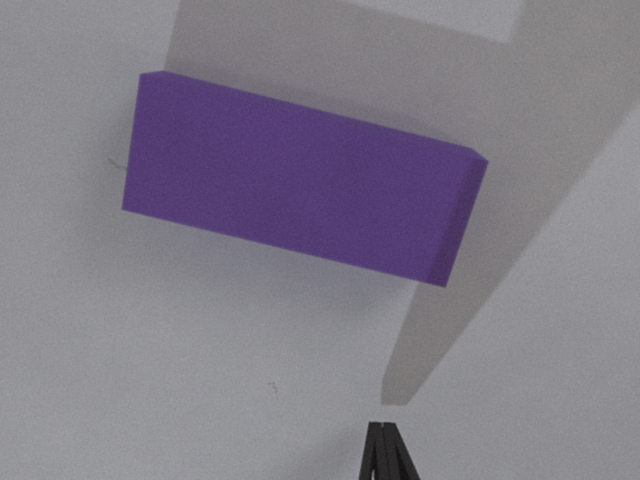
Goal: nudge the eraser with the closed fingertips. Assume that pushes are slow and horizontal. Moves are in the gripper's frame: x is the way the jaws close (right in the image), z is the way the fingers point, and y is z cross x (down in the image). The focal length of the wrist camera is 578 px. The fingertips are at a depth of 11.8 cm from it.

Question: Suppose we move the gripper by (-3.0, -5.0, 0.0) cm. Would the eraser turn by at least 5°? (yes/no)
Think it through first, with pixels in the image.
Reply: The push goes from (381, 434) to (226, 193).
In the image, it goes mostly up.
The center of mass is at (302, 178).
The push's line passes left of the center of mass.
Pushing up, left of the center of mass, turns it clockwise.
Answer: yes
